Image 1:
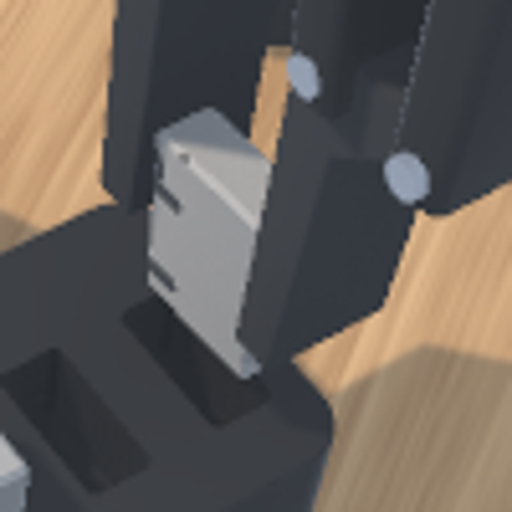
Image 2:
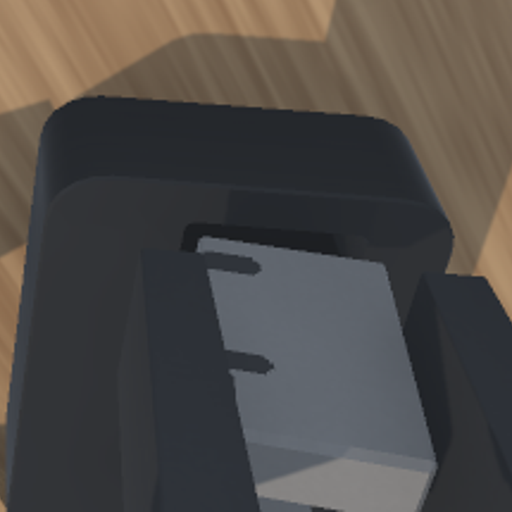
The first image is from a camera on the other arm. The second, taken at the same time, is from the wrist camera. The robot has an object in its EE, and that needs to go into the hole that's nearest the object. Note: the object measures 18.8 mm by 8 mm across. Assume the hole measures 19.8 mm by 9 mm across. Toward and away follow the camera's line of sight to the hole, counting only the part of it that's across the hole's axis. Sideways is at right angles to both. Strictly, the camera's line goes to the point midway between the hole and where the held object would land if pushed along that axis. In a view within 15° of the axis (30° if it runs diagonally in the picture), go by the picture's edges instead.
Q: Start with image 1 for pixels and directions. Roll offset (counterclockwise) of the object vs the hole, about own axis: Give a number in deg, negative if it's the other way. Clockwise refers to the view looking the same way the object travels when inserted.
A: 0
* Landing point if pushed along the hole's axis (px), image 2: (273, 240)
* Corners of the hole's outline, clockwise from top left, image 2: (185, 221), (369, 236), (351, 297), (173, 282)
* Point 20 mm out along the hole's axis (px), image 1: (217, 249)
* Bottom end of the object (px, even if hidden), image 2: (283, 273)
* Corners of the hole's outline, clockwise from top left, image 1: (116, 315), (176, 284), (276, 398), (215, 431)
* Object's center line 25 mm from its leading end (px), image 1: (234, 165)
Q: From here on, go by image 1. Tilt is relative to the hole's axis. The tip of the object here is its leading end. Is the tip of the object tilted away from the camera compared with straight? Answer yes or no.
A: no
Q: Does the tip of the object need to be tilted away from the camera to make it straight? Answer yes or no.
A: yes
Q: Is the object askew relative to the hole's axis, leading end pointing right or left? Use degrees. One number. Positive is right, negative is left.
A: +4
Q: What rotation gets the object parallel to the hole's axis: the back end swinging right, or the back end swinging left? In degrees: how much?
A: Right, 4°
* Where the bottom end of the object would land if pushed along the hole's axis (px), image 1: (214, 345)
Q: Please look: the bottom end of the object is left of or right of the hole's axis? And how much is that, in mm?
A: Right, 1.9 mm
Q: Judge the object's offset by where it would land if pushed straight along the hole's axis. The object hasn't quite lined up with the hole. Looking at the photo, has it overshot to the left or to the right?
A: It has overshot to the right.
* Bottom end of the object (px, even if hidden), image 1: (220, 319)
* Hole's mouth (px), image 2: (269, 260)
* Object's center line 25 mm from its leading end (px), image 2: (315, 477)
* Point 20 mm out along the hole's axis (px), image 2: (312, 408)
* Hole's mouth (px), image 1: (195, 356)
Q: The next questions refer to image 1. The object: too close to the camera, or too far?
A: Too far
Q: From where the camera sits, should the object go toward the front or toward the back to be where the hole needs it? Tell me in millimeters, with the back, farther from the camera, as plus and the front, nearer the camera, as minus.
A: -2.1 mm
